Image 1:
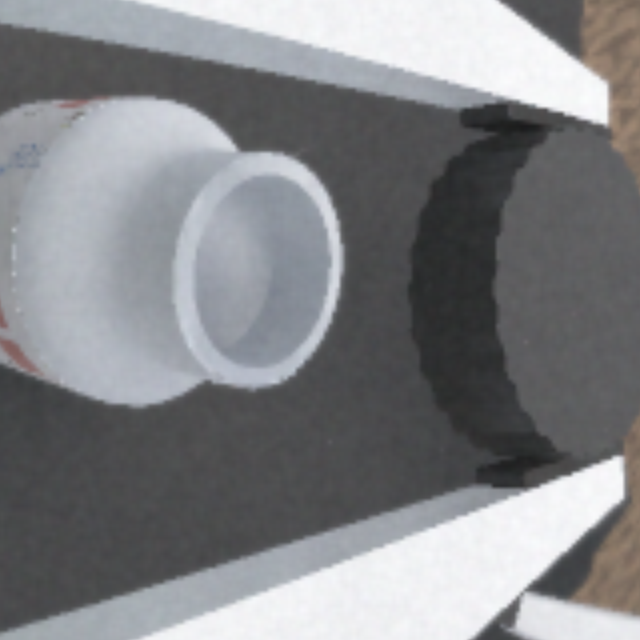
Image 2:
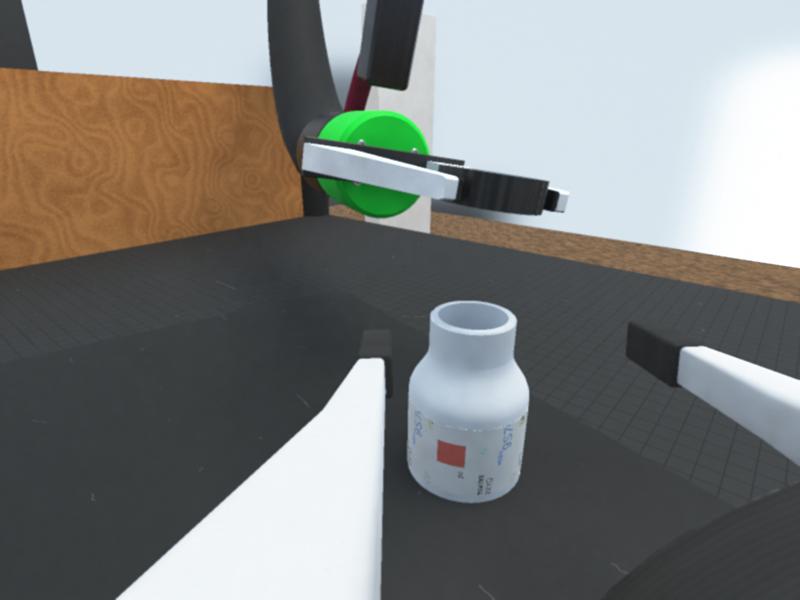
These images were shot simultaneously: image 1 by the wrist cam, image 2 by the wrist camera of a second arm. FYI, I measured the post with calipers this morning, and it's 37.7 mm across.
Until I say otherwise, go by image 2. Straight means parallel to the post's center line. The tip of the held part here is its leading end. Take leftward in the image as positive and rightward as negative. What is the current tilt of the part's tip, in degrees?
7°
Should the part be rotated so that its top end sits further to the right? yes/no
no
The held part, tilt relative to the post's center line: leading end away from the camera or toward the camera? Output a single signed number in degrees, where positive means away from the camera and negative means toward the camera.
-5
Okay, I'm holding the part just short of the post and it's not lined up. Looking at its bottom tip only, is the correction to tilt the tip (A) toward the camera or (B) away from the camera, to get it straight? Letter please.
B
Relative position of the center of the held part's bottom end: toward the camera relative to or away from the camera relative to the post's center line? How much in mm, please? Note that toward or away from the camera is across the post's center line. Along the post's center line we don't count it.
1 mm toward
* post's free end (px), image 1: (266, 271)
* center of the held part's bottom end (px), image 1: (509, 295)
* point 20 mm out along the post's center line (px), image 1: (350, 284)
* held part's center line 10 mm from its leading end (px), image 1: (571, 292)
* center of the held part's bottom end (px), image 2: (487, 205)
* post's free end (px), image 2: (473, 315)
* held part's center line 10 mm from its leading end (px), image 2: (492, 179)
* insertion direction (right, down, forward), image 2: [-0.01, 0.93, 0.36]
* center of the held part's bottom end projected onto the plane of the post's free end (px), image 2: (478, 316)
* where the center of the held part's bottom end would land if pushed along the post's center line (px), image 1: (276, 262)
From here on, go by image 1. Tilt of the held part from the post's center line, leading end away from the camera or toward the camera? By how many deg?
1° away
